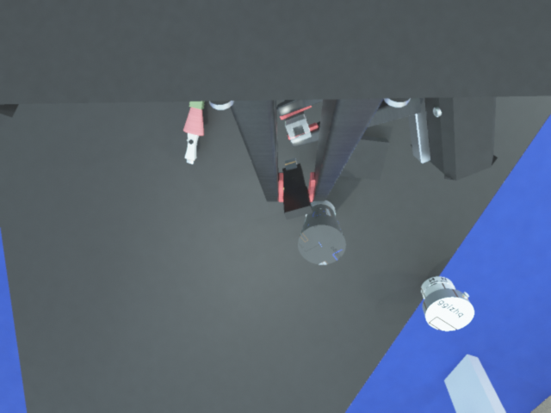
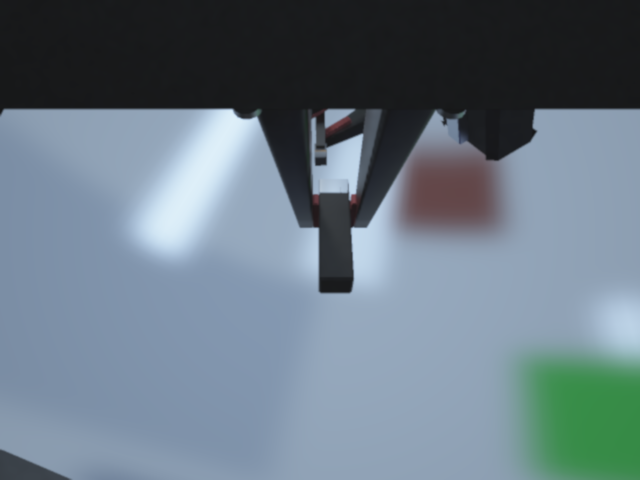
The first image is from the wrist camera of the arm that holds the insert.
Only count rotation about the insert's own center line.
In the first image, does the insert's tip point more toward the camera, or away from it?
Away
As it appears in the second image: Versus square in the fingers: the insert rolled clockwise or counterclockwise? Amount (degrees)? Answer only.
Clockwise, 17°
